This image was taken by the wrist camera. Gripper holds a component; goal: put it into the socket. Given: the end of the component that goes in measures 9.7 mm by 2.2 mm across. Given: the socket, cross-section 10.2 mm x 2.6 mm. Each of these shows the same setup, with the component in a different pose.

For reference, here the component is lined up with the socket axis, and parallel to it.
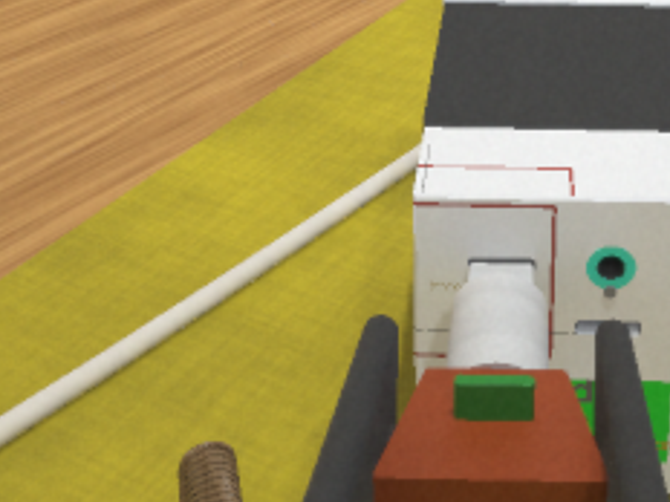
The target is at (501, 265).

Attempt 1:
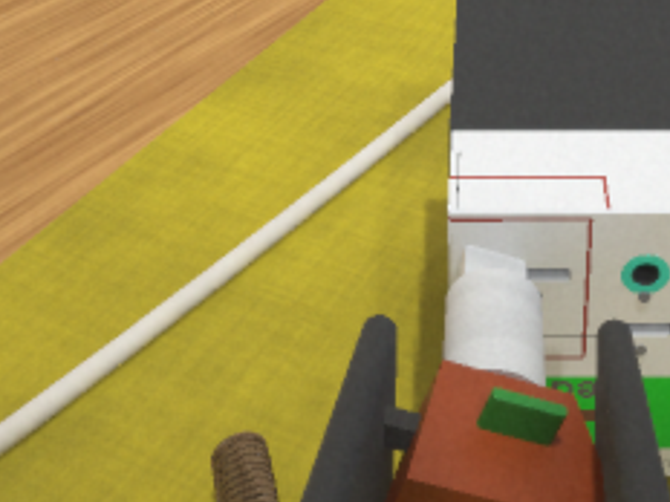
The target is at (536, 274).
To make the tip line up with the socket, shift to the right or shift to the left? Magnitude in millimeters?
6.3 mm right
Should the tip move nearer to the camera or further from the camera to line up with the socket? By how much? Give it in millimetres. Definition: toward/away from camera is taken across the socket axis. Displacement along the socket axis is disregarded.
3.8 mm further
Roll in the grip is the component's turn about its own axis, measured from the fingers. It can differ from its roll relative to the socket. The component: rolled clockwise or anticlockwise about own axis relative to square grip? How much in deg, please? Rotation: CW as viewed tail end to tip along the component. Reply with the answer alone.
20° clockwise
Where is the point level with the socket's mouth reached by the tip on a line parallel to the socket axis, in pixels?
(494, 256)

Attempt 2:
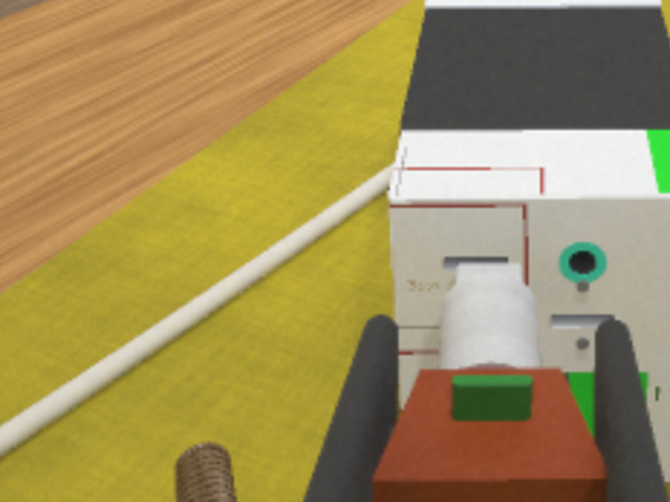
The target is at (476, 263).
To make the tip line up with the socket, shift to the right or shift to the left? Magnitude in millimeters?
2.1 mm left
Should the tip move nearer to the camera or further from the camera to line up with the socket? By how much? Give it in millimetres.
3.1 mm further
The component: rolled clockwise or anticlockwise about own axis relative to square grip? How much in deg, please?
0°
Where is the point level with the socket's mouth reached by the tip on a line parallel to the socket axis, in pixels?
(490, 247)

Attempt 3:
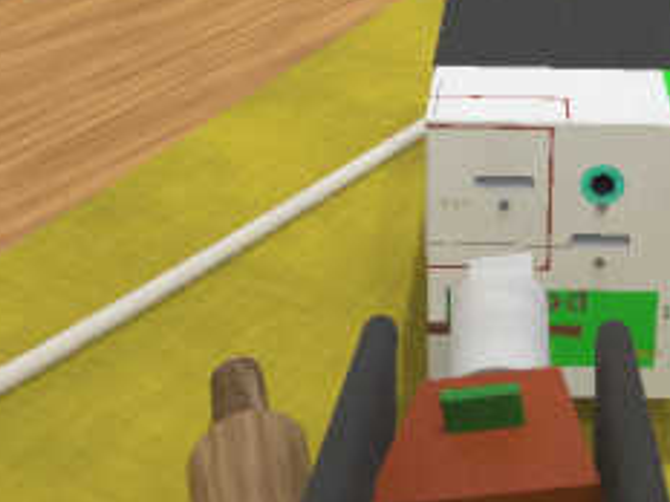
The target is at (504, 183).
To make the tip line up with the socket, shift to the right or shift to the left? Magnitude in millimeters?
0.1 mm left
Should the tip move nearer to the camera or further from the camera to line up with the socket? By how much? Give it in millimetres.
0.1 mm further
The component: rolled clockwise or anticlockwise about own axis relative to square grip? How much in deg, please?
9° anticlockwise
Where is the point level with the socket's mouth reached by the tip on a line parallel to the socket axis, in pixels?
(505, 182)

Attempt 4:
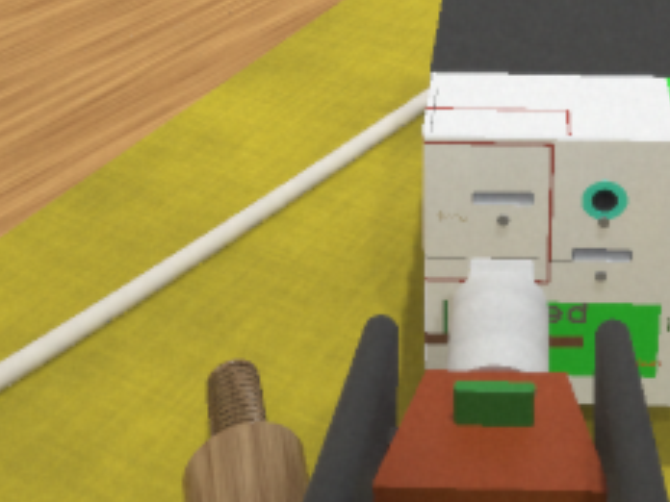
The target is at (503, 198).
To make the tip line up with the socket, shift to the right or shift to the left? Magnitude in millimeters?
0.1 mm left
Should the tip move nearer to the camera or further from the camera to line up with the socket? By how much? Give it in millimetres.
0.1 mm further
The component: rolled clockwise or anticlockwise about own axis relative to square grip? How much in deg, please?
0°
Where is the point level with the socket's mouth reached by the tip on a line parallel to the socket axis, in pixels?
(504, 198)

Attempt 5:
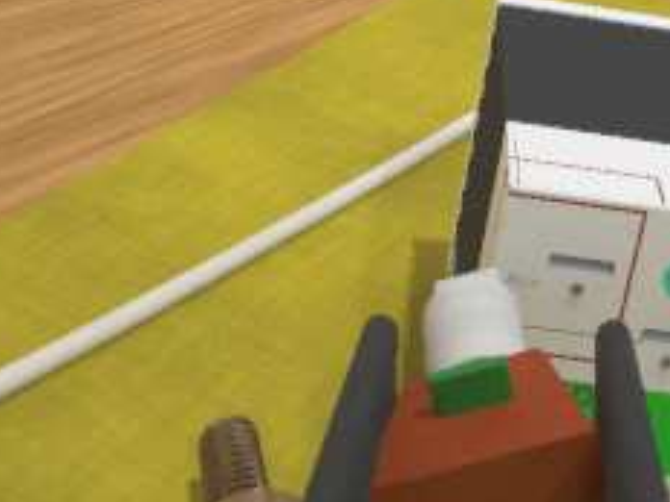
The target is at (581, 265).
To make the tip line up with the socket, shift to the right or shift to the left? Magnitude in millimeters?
17.5 mm right
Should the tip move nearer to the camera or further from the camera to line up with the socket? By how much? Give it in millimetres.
0.1 mm nearer
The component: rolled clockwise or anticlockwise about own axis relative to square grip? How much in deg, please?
13° anticlockwise
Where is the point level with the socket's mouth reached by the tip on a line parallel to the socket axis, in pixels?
(466, 274)

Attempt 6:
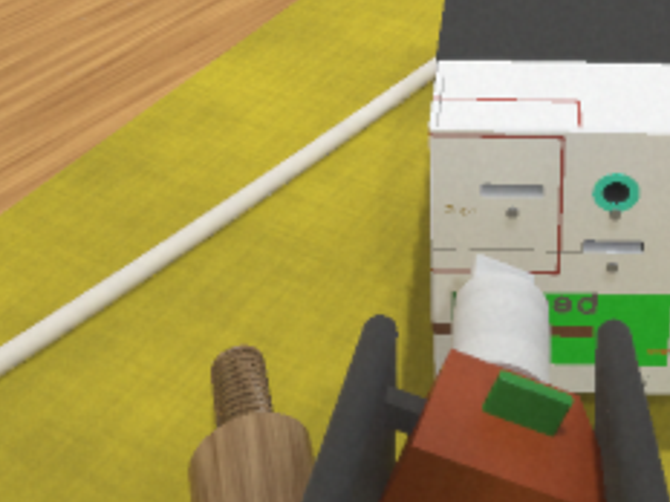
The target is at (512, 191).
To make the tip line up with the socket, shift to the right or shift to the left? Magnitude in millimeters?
1.1 mm right
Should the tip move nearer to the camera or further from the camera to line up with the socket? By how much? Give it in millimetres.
4.0 mm nearer
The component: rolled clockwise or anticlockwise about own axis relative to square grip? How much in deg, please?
23° clockwise
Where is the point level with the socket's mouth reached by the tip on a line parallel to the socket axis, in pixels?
(505, 211)

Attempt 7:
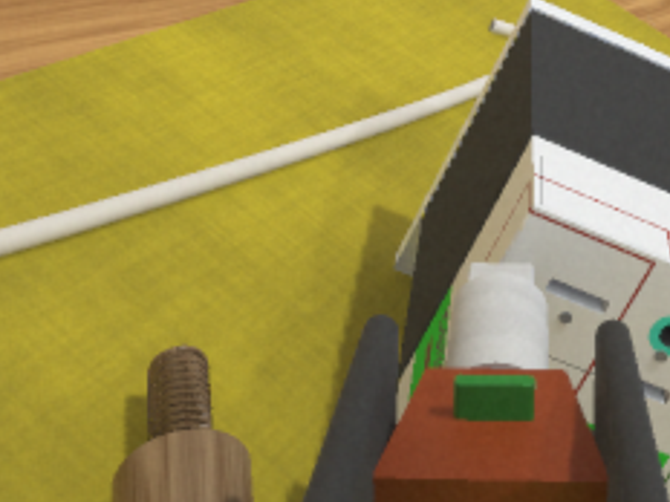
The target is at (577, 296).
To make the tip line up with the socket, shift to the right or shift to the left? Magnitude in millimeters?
11.5 mm right
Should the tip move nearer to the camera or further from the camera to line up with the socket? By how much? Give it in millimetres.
6.6 mm further
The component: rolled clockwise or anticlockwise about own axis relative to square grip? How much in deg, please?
0°
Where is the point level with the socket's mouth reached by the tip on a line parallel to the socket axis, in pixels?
(501, 260)
